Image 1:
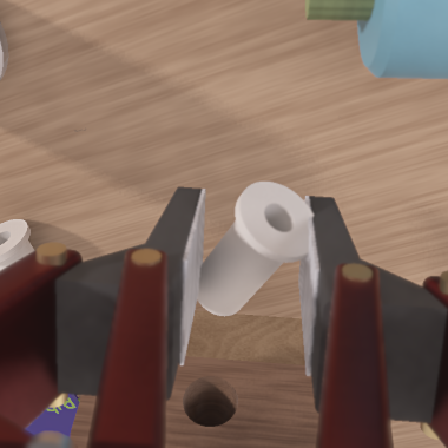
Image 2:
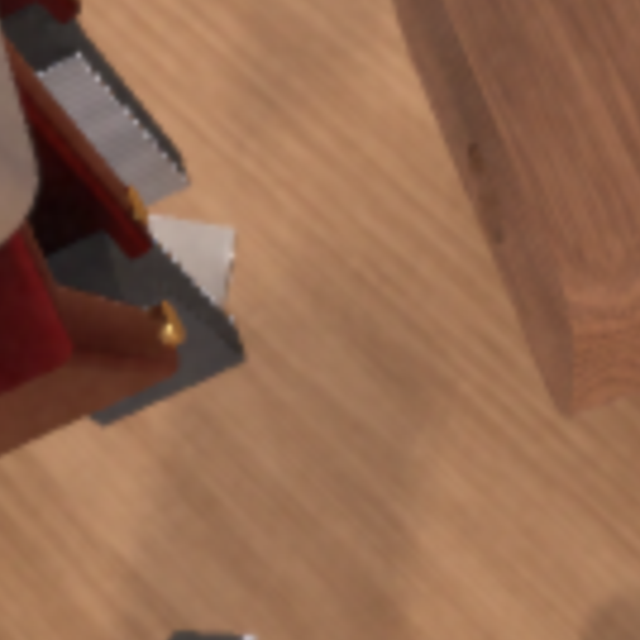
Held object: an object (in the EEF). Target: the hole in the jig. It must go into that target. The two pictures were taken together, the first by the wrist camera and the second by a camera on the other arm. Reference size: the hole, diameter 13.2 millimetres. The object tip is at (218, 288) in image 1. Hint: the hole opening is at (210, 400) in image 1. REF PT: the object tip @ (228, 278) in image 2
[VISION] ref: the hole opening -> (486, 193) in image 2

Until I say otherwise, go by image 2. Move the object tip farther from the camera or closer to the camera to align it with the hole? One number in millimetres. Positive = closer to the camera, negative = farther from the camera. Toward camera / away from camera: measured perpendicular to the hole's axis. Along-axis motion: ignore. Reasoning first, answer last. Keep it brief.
Image 2: tip at (228, 278), hole at (486, 193)
Image 1: tip at (218, 288), hole at (210, 400)
Let g be the gap along the axis, d the offset away from image 2's camera, and s the offset downward in image 2
s ≈ 1.1 mm
In image 2 it looks 33.4 mm out along the axis: 0.98 g + 0.18 d = 33.4
In image 1 it looks 1.3 mm across the axis (right is positive): 0.61 d - 0.79 s = 1.3
Solving: g = 33.4 mm, d = 3.6 mm
Final answer: +3.6

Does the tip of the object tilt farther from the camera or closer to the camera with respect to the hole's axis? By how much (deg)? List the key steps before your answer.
If it were straight, the object would be seen about 88° from end-on
It's seen about 93° from end-on
Its back end leans 93 - 88 = 5° farther from the camera, so its tip points closer to the camera
Final answer: 5° closer

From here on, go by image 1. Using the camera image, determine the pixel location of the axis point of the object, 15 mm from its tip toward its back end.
(249, 253)

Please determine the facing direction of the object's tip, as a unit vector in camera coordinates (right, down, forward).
[-0.42, 0.67, 0.60]

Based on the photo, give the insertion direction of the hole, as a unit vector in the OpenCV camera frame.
[-0.03, 0.87, 0.49]

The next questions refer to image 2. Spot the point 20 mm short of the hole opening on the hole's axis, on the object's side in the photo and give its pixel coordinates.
(331, 238)

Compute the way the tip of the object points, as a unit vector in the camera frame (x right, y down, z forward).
[0.98, 0.16, 0.09]

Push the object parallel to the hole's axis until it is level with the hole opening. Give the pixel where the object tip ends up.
(483, 203)

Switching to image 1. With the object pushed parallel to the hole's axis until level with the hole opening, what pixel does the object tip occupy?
(216, 387)
